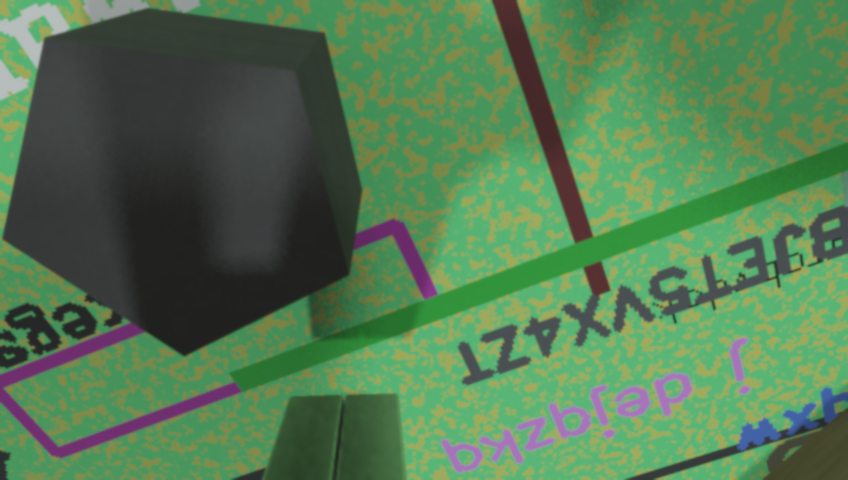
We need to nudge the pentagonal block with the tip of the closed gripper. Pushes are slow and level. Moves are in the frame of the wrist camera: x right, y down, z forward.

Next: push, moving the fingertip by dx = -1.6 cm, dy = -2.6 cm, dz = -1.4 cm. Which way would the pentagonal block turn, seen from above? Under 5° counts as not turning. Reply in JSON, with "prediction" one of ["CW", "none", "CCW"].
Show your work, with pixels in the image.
The push goes from (346, 421) to (211, 250).
In the image, it goes mostly up.
The center of mass is at (211, 166).
The push's line passes left of the center of mass.
Pushing up, left of the center of mass, turns it clockwise.
Answer: {"prediction": "CW"}

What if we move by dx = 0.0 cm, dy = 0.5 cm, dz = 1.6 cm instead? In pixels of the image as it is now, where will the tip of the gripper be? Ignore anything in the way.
(358, 424)

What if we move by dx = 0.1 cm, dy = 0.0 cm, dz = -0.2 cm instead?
(349, 425)
